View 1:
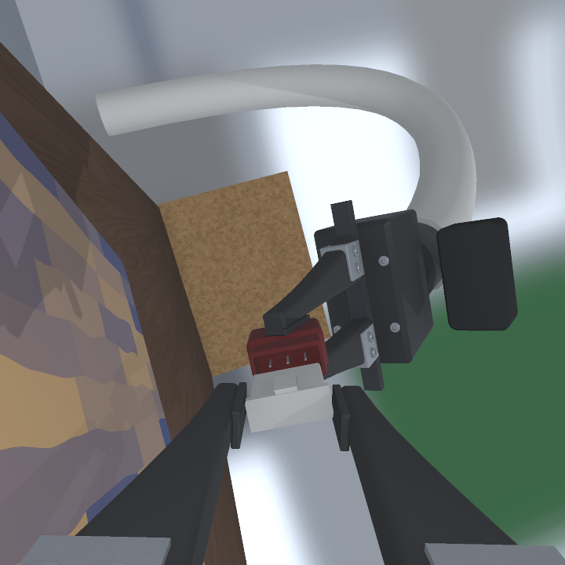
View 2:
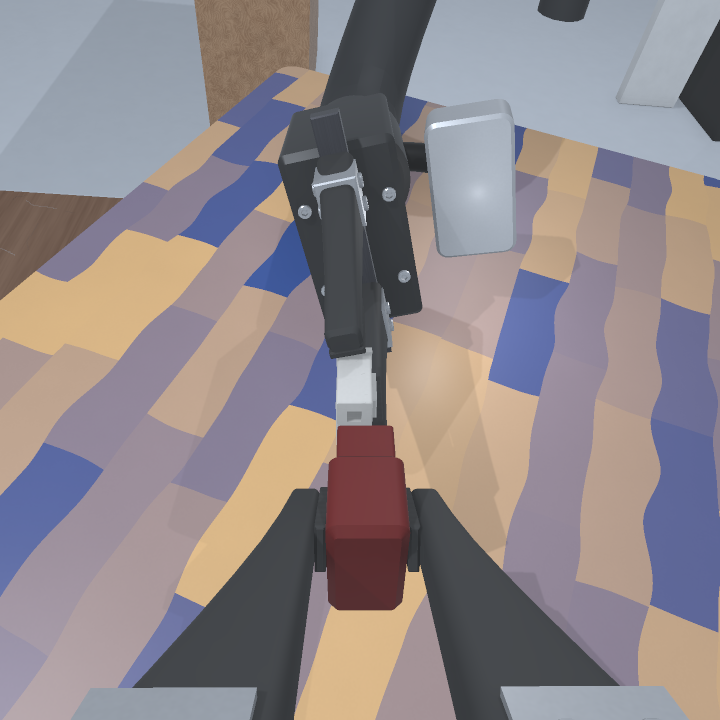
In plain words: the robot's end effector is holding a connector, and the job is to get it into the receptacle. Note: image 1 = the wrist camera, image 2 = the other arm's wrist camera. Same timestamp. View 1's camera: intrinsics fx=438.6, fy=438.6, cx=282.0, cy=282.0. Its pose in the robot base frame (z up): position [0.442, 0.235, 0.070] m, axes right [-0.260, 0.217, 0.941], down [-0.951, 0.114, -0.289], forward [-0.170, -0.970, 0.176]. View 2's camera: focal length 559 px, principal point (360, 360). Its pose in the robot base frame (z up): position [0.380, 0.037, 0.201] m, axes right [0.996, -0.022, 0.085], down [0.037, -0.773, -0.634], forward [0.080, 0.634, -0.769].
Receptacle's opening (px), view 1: (287, 364)
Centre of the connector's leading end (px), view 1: (288, 381)
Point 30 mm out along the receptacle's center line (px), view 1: (289, 402)
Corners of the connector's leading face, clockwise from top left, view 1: (252, 375), (319, 362), (324, 388), (258, 400)
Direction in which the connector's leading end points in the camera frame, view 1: [0.00, -0.14, 0.99]
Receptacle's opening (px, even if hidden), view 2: (364, 463)
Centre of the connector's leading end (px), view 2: (353, 435)
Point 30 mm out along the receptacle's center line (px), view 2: (362, 377)
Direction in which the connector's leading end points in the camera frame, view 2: [0.01, 0.62, -0.79]
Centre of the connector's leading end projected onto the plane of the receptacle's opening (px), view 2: (354, 464)
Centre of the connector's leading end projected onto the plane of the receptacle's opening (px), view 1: (288, 371)
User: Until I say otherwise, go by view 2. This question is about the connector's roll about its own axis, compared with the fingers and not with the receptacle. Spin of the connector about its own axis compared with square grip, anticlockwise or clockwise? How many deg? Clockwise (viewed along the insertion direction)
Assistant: 13° anticlockwise
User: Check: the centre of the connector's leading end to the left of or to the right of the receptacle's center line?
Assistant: Left
